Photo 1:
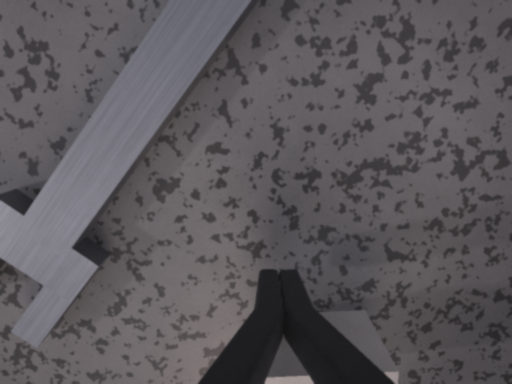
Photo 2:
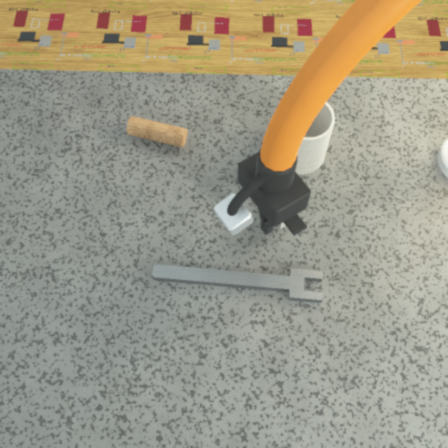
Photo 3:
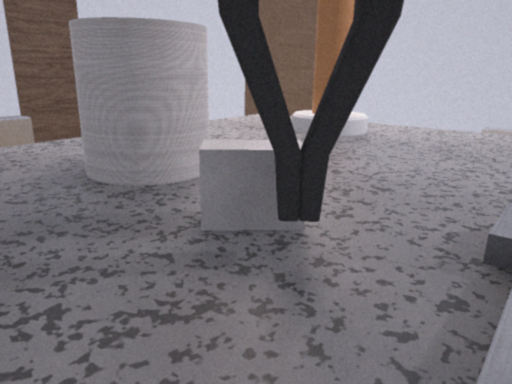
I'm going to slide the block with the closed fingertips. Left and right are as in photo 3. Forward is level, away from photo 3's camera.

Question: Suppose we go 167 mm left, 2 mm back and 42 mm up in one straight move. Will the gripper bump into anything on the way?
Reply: No
